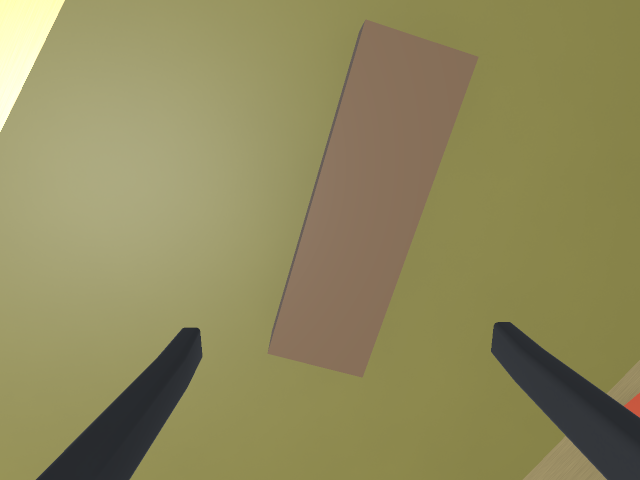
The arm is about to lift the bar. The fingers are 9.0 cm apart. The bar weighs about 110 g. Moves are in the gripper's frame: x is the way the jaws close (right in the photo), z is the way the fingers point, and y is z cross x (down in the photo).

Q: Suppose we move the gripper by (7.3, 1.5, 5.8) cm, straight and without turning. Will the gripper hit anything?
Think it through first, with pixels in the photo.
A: Path of the gripper's tip: (347, 341) to (498, 304)
Height above the table: 6.8 cm to 1.0 cm
After 7.6 cm, a finger hits the bar at (369, 323).
Answer: Yes

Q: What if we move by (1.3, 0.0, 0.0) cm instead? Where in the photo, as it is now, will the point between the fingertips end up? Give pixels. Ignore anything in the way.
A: (388, 341)

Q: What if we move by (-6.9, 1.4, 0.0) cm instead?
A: (128, 386)

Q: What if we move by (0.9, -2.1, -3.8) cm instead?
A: (406, 338)

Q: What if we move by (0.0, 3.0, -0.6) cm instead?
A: (348, 438)
